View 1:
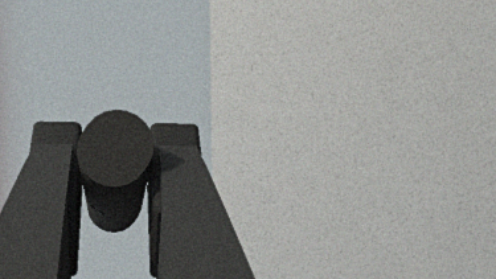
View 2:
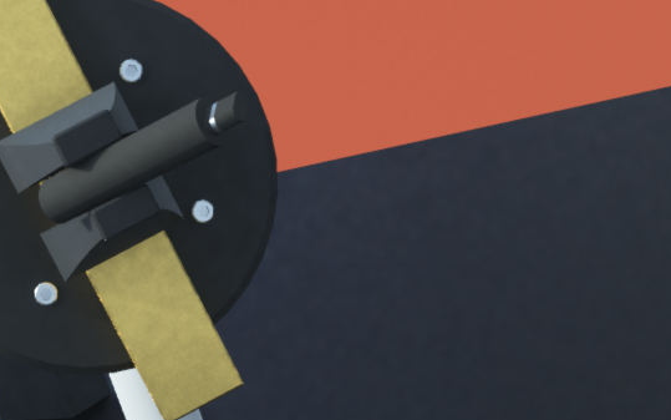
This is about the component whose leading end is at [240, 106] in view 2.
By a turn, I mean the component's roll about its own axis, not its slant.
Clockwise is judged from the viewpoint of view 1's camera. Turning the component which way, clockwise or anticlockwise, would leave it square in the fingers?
Anticlockwise
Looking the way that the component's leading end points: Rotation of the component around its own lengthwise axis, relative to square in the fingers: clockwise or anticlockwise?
Clockwise
